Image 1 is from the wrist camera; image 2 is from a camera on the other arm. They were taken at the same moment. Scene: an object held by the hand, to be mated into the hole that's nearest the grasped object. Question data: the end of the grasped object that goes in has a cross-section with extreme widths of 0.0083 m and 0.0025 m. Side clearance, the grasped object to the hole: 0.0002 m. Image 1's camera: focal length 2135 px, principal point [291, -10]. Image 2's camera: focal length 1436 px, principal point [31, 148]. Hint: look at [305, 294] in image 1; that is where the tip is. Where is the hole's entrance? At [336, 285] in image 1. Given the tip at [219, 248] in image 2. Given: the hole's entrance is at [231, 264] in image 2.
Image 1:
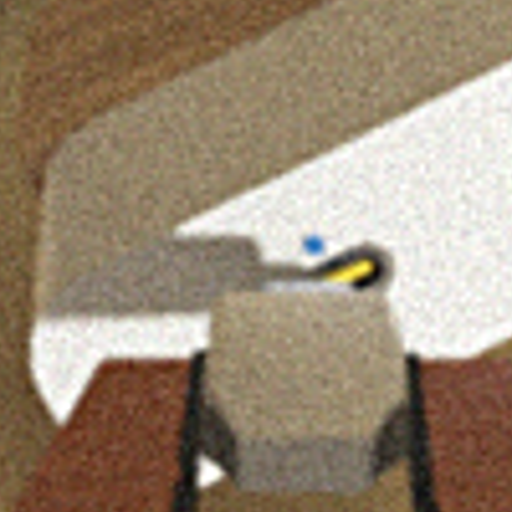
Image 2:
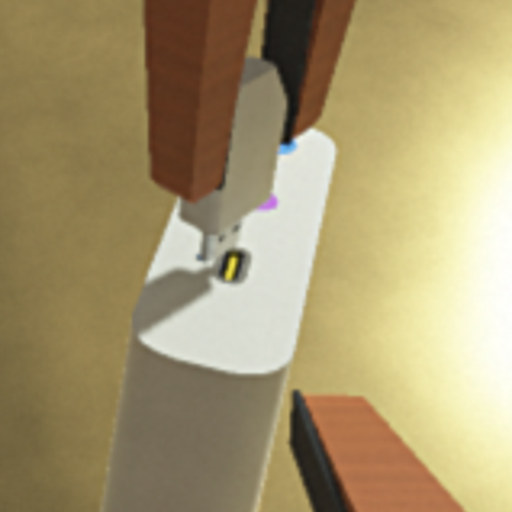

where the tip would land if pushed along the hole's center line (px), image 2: [215, 269]
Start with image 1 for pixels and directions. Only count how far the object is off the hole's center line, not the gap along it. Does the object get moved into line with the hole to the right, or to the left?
right
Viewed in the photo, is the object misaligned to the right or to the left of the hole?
Left
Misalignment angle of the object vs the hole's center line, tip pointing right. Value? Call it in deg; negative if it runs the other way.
+5
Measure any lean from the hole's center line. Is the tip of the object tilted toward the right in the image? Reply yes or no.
yes
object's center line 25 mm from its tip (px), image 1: [304, 437]
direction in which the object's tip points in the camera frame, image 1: [0.01, -0.27, 0.96]
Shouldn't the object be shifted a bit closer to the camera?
No
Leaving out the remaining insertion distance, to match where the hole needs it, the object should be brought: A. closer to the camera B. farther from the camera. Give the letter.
B
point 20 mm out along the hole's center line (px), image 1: [363, 390]
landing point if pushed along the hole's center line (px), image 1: [301, 277]
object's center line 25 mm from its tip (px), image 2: [240, 98]
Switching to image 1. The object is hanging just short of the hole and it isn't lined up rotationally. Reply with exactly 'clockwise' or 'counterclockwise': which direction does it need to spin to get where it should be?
counterclockwise
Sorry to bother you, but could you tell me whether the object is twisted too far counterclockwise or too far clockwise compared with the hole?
Clockwise
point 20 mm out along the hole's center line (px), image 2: [255, 144]
